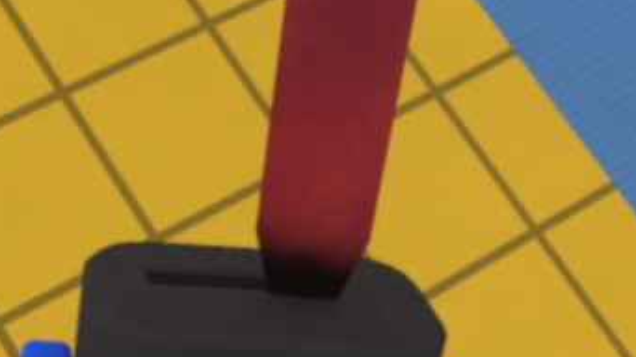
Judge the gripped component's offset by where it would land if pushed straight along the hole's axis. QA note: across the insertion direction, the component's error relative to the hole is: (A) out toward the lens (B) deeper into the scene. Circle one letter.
A
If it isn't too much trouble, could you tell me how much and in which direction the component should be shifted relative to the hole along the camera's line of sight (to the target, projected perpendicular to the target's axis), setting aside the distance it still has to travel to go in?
2 mm away from the camera
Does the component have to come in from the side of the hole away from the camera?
No
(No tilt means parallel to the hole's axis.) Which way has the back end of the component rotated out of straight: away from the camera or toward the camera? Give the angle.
Toward the camera, 15°
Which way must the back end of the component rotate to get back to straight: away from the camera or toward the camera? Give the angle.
Away from the camera, 15°
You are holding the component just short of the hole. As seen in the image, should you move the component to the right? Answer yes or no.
No
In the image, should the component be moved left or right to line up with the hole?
Left
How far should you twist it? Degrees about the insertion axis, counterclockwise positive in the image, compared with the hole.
+10
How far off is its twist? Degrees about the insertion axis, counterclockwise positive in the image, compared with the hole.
-10
